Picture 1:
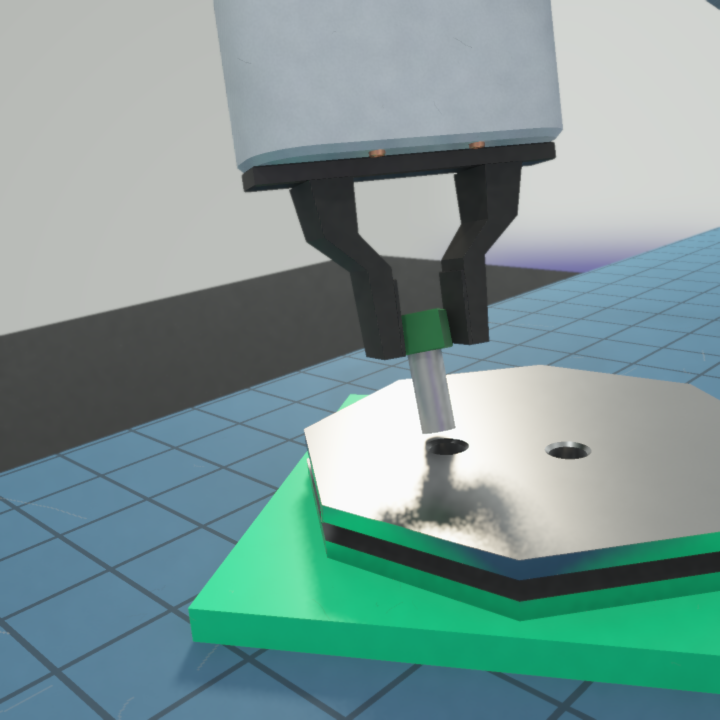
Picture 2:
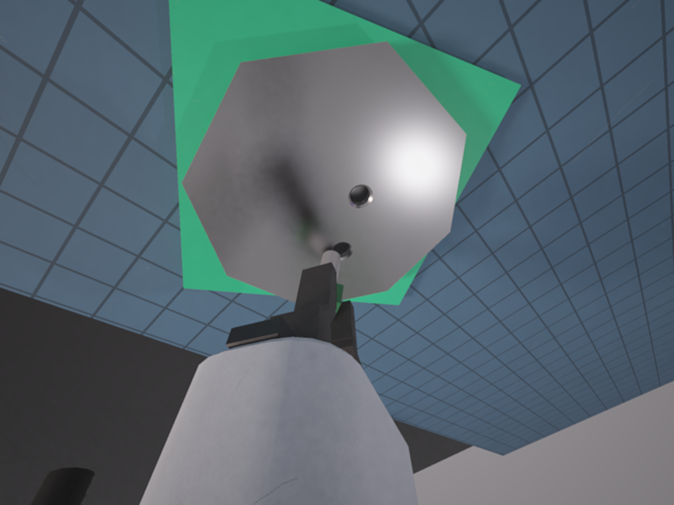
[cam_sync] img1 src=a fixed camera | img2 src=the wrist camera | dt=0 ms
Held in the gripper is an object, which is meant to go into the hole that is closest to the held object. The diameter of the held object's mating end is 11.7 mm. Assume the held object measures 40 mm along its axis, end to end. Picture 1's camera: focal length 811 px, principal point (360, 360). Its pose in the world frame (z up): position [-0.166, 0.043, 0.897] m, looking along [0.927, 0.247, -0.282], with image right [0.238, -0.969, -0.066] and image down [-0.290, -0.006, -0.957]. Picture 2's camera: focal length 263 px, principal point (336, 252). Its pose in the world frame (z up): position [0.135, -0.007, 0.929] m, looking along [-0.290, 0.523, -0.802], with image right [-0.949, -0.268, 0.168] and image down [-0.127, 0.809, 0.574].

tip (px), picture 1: (438, 430)
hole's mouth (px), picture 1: (447, 446)
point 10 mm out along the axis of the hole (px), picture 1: (446, 418)
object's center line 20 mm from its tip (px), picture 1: (428, 372)
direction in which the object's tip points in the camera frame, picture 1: [0.18, 0.98, -0.01]
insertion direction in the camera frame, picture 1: [0.07, 0.96, 0.28]
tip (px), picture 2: (331, 257)
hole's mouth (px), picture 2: (341, 251)
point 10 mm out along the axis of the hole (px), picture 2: (344, 260)
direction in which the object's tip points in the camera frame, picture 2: [0.13, -0.66, 0.74]
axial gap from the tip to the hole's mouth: 2.8 mm
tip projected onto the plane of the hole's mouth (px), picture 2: (331, 254)
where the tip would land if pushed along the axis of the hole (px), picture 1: (439, 438)
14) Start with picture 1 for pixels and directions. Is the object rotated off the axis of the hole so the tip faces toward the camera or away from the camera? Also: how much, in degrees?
16 degrees toward
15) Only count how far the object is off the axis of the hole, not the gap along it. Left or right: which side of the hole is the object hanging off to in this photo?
left
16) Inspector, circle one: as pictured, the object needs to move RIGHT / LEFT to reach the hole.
Right
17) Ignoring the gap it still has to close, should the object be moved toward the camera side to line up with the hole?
Yes
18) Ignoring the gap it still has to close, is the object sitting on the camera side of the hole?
No
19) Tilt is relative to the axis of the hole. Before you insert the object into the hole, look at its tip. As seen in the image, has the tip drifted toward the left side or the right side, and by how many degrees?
The right side, 8 degrees
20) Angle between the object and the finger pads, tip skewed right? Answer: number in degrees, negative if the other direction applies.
0
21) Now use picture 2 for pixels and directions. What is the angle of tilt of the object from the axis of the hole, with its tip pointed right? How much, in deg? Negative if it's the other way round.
+18
